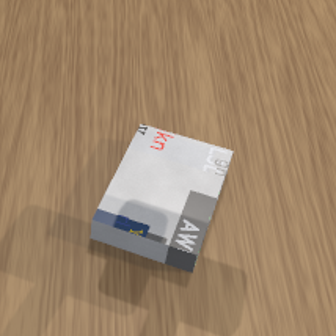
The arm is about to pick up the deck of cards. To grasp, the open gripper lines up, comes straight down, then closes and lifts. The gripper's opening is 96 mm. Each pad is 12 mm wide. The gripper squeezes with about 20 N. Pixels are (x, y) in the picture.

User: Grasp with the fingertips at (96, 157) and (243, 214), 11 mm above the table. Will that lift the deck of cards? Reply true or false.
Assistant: true
